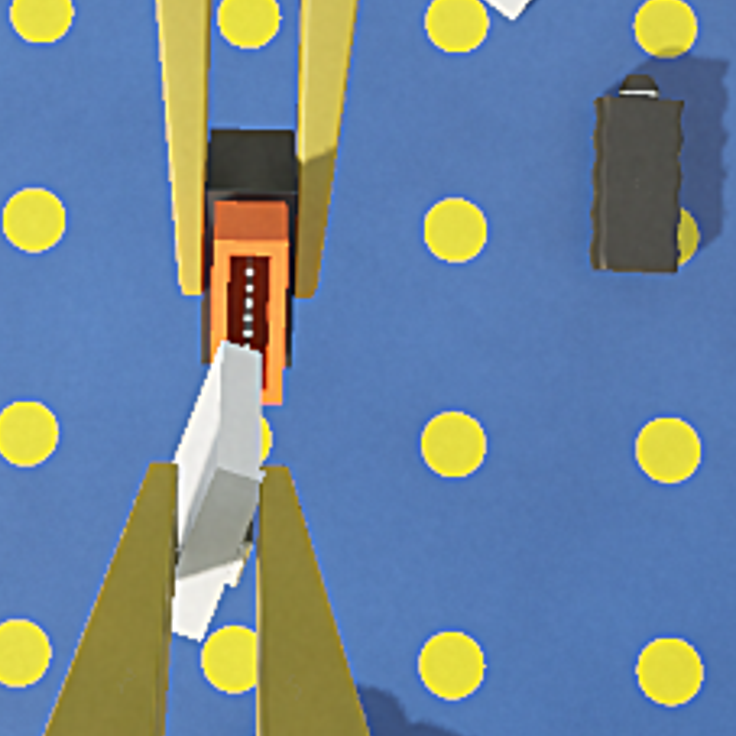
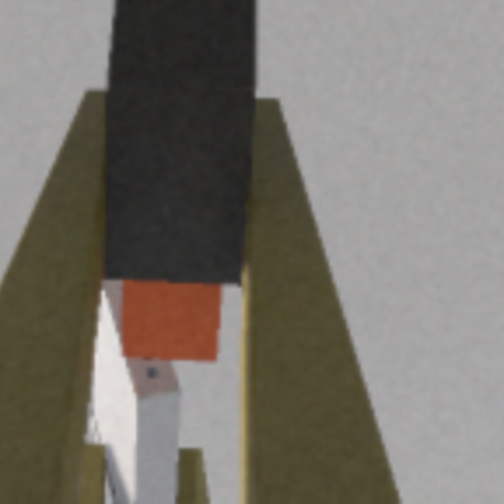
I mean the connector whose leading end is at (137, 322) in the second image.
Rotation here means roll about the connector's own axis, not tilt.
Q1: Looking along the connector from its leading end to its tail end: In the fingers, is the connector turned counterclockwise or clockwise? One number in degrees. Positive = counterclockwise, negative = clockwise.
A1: +18

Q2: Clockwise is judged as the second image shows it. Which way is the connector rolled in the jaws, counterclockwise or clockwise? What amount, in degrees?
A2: 18° counterclockwise

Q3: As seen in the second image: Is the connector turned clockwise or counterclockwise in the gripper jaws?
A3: Counterclockwise

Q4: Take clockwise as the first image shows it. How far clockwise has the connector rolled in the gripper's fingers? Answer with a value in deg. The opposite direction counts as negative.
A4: +18
